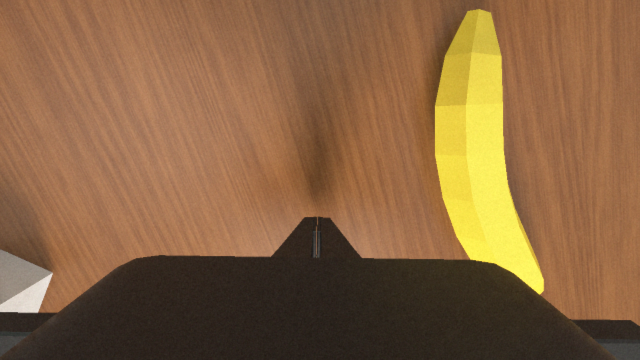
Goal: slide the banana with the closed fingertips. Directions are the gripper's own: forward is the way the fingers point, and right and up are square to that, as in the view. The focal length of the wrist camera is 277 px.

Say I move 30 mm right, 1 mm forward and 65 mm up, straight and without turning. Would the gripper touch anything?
No.

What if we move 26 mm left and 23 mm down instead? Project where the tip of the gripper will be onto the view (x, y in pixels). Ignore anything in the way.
(258, 281)
